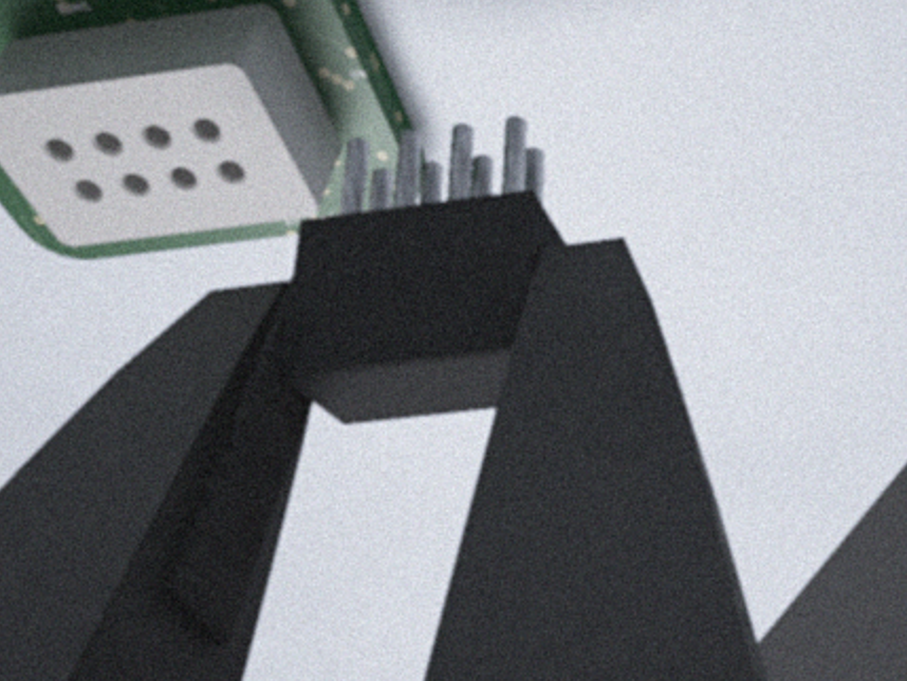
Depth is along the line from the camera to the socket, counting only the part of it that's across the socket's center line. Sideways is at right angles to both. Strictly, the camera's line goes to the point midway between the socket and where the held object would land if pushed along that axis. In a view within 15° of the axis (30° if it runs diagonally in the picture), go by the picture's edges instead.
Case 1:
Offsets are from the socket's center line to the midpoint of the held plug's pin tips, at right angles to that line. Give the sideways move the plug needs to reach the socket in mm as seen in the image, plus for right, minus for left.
-24.0 mm
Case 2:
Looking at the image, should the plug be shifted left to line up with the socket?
Yes
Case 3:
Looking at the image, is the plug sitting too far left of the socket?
No
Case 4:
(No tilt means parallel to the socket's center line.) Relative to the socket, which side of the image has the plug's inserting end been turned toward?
Left
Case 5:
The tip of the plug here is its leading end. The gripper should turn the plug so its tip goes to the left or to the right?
So the tip goes to the right.
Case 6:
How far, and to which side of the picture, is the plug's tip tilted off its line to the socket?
12.1° to the left
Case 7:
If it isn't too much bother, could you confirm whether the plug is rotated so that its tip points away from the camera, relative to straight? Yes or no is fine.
No
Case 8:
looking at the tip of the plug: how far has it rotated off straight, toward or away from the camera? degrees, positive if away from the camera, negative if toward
-14.1°
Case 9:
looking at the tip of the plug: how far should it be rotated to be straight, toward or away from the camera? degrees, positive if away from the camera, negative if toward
+14.1°
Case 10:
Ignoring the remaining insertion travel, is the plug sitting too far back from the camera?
No.
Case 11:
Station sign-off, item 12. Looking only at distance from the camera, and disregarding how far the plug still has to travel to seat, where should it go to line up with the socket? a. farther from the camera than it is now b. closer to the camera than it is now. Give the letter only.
a
